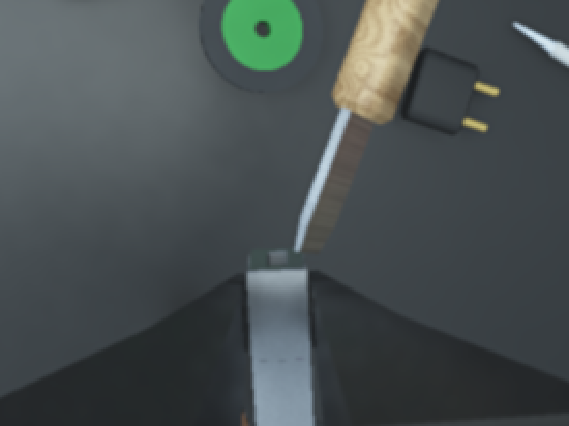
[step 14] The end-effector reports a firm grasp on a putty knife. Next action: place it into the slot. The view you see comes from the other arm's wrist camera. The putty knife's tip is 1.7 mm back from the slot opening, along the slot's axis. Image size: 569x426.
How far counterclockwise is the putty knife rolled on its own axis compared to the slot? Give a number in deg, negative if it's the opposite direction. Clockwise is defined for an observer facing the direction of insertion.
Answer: -31
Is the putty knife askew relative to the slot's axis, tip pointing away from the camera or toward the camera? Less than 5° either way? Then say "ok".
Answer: ok
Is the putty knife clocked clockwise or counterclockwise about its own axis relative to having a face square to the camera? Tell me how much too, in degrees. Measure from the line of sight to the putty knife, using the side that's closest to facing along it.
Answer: clockwise, 26°
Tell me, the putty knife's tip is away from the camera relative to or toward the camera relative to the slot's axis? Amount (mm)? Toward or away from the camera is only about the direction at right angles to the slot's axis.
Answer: Unclear from this view: somewhere between 5 mm toward and 6 mm away. A closer look or another angle would help.
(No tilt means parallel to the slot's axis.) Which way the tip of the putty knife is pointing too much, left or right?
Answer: It points too much to the left.
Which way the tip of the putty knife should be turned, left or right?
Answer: It should be turned to the right.
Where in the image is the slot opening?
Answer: (276, 258)
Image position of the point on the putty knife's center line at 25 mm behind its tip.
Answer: (343, 155)
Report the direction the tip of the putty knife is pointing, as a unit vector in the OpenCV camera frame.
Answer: [-0.37, 0.92, 0.16]
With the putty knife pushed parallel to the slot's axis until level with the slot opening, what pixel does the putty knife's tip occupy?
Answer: (307, 259)
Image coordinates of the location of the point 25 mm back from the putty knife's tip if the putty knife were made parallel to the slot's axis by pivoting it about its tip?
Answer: (302, 148)
